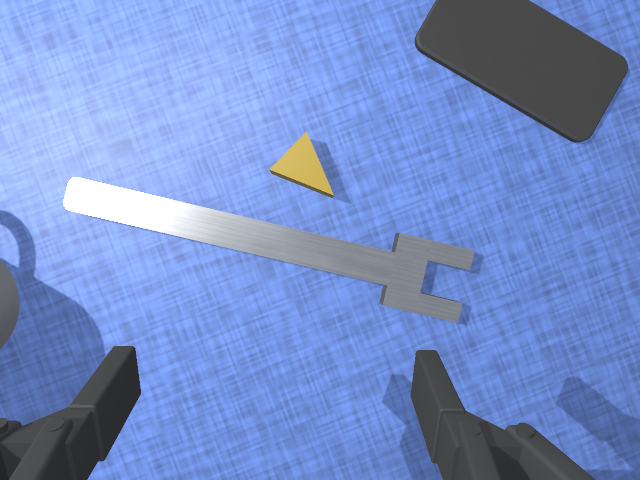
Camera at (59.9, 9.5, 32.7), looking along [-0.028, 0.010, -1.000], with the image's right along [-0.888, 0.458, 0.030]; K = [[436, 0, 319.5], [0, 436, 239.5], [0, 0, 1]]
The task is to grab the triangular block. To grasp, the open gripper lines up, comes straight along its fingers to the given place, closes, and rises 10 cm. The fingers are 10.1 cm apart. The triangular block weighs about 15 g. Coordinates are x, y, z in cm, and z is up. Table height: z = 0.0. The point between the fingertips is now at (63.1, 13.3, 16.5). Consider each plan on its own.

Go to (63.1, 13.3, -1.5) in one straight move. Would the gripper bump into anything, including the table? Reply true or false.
true

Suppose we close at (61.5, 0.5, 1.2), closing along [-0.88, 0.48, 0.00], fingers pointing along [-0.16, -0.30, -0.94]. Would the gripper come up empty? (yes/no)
yes
